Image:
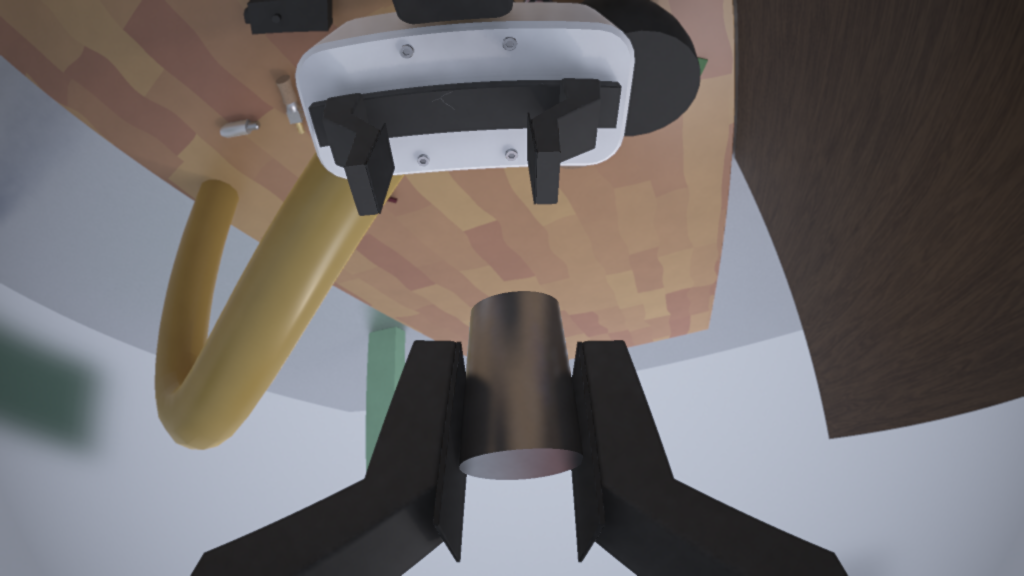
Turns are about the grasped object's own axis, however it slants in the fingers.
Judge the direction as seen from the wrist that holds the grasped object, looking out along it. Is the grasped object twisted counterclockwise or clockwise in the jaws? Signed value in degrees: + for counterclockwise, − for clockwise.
7

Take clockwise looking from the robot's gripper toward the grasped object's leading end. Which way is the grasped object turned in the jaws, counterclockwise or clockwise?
counterclockwise

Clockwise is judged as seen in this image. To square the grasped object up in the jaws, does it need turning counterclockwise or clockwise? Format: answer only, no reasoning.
clockwise
